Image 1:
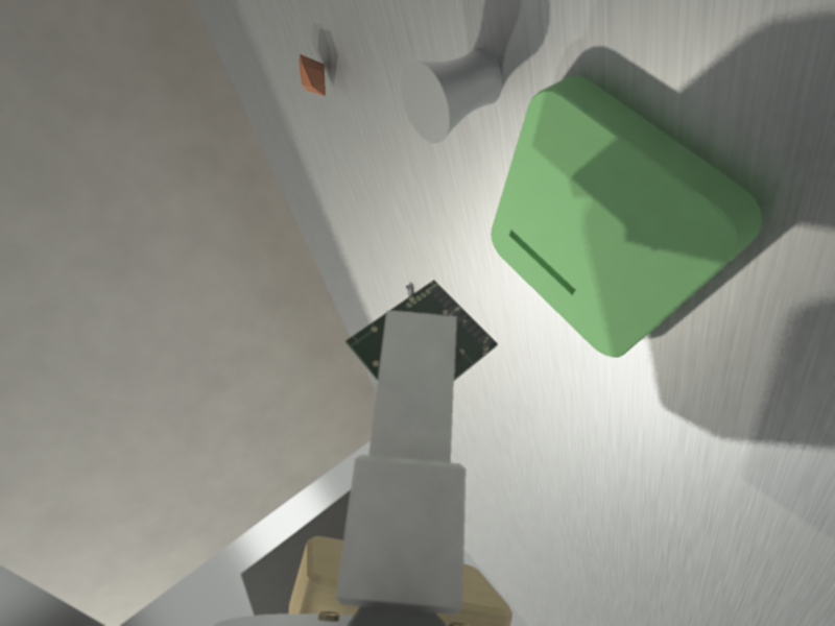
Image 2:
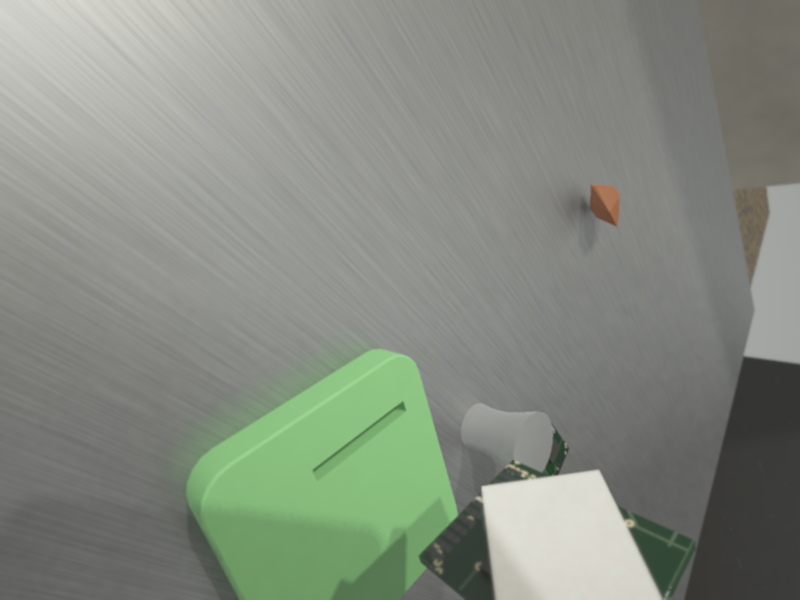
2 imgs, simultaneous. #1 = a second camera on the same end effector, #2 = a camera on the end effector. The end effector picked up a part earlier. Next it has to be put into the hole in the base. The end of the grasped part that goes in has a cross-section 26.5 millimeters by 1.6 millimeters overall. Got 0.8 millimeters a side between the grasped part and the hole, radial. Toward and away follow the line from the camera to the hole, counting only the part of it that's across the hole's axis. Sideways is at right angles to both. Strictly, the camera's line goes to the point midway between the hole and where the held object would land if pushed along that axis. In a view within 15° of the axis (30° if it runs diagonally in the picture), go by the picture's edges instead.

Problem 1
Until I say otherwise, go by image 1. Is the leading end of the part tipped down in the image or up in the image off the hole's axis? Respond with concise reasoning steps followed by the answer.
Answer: Leading end at [465, 311]
30 mm back along its center line: [380, 374]
If it were straight, that would be at [377, 370]
The difference has a component of 5.0 px down in the image
At about 3.87 px/mm, that's 5.0 / 3.87 = 1.3 mm
Its rear end leans asin(1.3 / 30) = 2° that way, so its leading end points up in the image
=> up
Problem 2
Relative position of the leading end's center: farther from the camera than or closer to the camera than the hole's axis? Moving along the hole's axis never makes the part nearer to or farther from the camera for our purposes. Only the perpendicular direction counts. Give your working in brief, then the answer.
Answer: Image 1: leading end at [465, 311], hole at [540, 261]
Image 2: leading end at [470, 505], hole at [363, 438]
Let g be the gap along the axis, d the offset away from image 1's camera, and s the offset downward in image 1
s ≈ -0.3 mm
In image 1 it looks 24.6 mm out along the axis: 0.81 g + 0.58 d = 24.6
In image 2 it looks 23.0 mm out along the axis: 0.67 g - 0.45 d - 0.59 s = 23.0
Solving: g = 32.3 mm, d = -2.7 mm
=> closer
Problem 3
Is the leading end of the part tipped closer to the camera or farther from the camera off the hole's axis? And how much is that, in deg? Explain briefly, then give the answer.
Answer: If it were straight, the part would be seen about 65° from end-on
It's seen about 65° from end-on
Its rear end leans 65 - 65 = 0°
=> 0°
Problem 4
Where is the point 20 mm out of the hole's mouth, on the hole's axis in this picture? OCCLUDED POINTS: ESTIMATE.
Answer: [493, 293]
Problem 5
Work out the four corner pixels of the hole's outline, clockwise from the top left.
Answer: [511, 229], [576, 289], [572, 295], [508, 235]
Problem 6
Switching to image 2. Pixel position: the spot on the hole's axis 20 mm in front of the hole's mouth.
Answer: [422, 469]
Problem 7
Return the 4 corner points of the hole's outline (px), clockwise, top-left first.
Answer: [312, 470], [403, 400], [406, 411], [316, 481]
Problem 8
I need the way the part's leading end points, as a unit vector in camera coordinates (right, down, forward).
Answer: [-0.63, -0.08, 0.77]
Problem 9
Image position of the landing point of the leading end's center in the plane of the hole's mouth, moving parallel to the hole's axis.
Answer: [364, 447]
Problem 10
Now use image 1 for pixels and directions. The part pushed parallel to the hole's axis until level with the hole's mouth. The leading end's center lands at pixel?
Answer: [544, 257]
